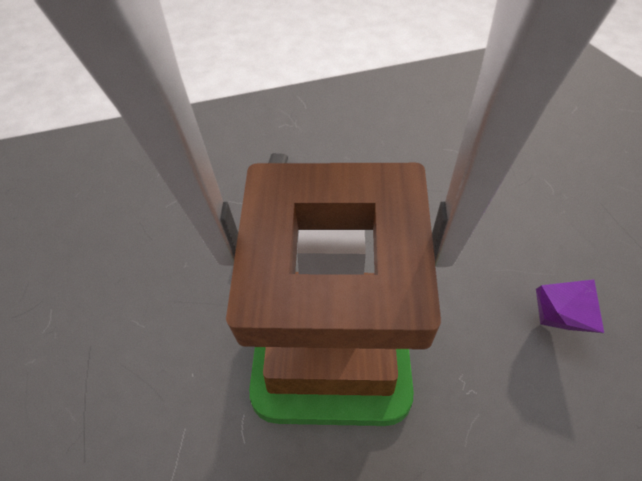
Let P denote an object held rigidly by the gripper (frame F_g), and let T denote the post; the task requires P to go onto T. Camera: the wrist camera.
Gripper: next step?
Tilt the object's top 10.0° farther from the camera, pivoting on its lower end. Move the object 1.0 mm left and 18.8 mm farther from the camera. Then slide it straight on.

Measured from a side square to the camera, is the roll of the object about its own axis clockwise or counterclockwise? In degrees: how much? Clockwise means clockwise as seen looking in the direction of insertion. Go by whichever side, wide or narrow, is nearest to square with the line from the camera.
2.9° clockwise
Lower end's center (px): [334, 262]
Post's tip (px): [331, 228]
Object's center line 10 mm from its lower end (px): [334, 242]
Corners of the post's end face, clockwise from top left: [300, 205], [363, 206], [365, 254], [297, 253]
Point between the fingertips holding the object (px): [334, 259]
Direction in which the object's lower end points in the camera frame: [0.04, 0.53, 0.85]
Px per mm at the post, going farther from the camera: 2.4
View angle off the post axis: 43.5°
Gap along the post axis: 6.8 mm
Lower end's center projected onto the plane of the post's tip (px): [334, 278]
